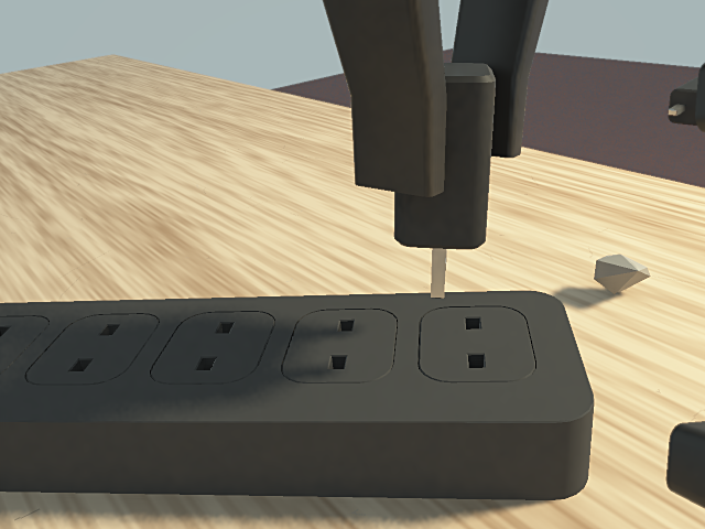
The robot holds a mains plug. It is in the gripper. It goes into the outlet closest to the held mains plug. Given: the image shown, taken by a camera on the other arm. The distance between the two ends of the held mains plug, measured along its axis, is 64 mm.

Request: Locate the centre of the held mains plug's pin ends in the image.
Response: (438, 280)

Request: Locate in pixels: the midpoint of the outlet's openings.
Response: (474, 340)

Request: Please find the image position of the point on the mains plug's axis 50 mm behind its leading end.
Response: (445, 120)

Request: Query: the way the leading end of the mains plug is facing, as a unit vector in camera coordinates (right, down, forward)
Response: [0.01, 0.94, 0.35]

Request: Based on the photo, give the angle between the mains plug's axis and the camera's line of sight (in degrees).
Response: 68 deg

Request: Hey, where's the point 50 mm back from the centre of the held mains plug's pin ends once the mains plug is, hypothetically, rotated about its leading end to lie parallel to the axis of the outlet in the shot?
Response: (433, 123)

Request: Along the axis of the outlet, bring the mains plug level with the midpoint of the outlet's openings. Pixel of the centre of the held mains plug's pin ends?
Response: (441, 336)

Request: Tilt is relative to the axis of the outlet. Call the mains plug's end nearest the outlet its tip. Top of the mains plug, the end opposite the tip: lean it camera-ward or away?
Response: Camera-ward

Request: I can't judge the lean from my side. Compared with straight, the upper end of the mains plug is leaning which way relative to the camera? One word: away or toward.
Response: away

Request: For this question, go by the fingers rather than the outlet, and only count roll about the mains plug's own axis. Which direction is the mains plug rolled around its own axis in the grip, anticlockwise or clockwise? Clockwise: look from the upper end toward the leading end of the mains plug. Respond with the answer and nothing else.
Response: anticlockwise

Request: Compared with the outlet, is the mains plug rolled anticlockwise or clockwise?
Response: clockwise

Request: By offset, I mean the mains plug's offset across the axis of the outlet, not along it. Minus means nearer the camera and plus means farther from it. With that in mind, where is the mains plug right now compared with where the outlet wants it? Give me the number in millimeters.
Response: +3 mm

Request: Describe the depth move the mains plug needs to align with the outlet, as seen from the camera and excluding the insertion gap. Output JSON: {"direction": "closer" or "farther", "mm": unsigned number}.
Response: {"direction": "closer", "mm": 3}

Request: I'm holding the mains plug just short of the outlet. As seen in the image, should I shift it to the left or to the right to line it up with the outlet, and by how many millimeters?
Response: To the right, 11 mm

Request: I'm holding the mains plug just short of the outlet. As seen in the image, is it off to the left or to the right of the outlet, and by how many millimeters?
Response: To the left, 11 mm

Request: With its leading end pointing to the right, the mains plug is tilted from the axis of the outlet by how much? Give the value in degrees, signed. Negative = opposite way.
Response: -4
